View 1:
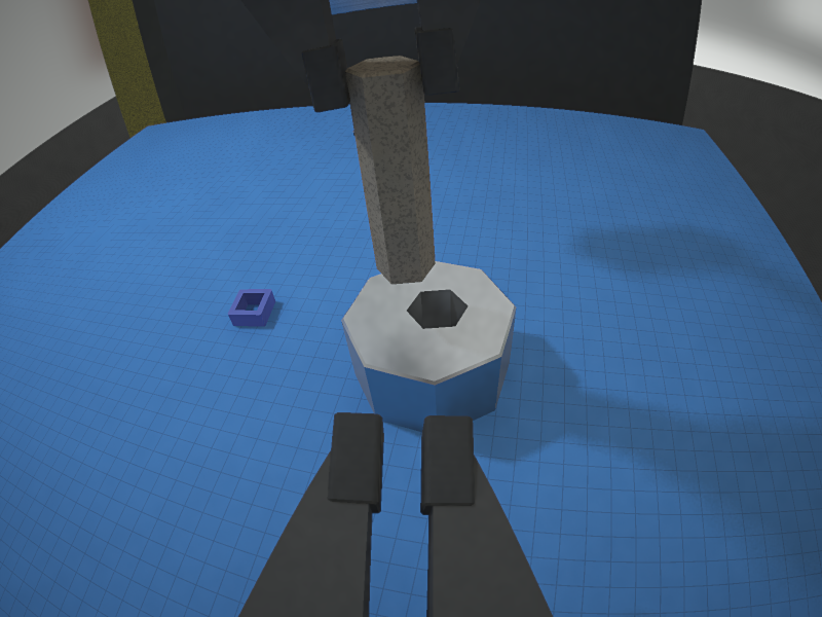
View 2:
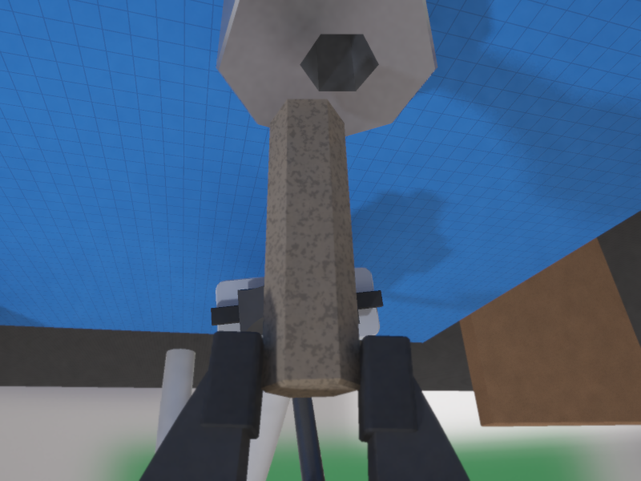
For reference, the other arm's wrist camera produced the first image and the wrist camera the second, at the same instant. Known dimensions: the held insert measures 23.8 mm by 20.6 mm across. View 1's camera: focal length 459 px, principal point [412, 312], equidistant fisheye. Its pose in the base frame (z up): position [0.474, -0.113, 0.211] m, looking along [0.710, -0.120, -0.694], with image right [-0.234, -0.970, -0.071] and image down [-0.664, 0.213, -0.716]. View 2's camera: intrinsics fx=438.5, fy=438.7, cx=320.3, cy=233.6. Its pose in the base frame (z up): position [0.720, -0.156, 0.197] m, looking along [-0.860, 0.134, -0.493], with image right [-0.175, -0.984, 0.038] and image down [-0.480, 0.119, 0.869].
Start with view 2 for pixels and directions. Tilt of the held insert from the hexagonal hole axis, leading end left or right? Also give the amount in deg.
right, 1 deg

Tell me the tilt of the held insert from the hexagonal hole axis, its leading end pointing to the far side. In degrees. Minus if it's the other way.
-1
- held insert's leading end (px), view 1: [406, 267]
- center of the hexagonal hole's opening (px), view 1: [437, 308]
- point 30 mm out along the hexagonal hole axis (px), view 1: [434, 254]
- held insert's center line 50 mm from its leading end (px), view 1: [393, 156]
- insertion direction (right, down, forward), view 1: [0.07, 0.72, 0.69]
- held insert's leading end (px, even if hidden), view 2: [307, 120]
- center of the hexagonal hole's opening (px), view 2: [339, 64]
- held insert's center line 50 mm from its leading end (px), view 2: [309, 262]
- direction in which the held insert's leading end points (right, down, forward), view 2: [-0.03, -0.88, 0.47]
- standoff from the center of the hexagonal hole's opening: 25.0 mm
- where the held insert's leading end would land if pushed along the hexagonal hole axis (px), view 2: [305, 67]
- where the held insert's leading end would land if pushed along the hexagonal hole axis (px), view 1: [410, 312]

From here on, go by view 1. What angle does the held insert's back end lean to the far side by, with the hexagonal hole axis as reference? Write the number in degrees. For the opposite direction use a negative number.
-1
